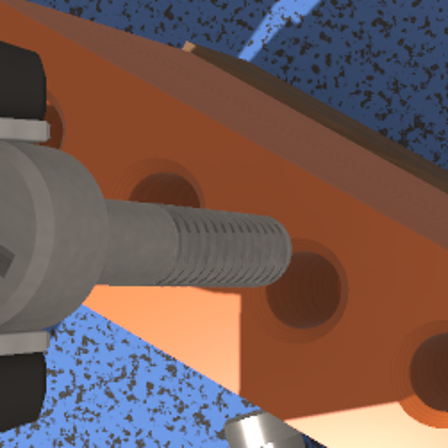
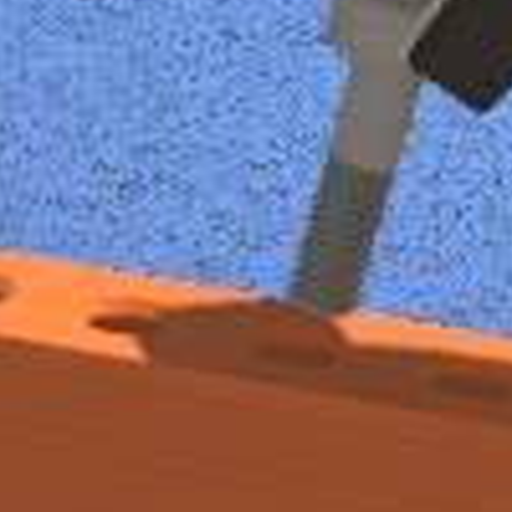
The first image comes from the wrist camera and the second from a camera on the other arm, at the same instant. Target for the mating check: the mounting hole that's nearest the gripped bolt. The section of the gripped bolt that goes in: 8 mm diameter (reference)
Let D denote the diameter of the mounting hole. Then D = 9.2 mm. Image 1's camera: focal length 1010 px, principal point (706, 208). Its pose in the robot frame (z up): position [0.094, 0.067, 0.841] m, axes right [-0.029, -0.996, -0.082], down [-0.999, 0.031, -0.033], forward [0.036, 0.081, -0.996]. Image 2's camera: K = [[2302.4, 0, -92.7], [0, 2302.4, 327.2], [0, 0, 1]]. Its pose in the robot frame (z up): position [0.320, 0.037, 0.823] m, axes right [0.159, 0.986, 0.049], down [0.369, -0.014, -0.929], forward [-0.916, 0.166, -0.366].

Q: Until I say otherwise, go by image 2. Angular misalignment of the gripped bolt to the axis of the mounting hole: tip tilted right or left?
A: left
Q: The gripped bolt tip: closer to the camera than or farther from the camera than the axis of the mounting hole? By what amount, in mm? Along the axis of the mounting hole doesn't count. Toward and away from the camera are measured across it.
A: closer, 4.3 mm
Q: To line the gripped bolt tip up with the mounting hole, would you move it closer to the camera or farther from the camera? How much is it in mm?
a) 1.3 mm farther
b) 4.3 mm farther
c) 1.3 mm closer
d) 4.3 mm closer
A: b
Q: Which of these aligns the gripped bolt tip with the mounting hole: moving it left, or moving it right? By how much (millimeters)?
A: left, 2.0 mm
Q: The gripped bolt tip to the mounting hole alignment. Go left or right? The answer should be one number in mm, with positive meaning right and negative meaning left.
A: -2.0
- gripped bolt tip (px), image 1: (262, 251)
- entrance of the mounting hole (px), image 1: (296, 290)
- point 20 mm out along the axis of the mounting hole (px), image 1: (196, 300)
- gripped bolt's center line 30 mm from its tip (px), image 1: (20, 237)
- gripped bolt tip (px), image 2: (320, 302)
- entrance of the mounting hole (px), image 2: (297, 345)
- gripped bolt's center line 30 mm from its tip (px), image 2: (396, 43)
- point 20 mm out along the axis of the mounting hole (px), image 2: (317, 176)
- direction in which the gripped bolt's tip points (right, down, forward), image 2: [-0.19, 0.90, 0.39]
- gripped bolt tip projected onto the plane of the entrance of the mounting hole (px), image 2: (313, 361)
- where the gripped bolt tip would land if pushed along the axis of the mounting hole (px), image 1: (293, 250)
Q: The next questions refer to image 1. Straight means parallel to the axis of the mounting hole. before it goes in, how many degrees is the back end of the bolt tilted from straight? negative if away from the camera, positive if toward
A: -8.0°
